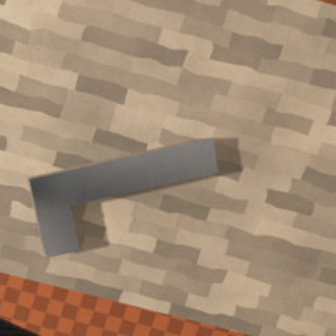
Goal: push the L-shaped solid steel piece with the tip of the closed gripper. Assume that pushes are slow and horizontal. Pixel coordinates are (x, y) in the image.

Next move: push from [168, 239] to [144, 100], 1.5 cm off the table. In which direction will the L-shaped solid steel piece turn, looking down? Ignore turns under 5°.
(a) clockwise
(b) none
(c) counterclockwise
c
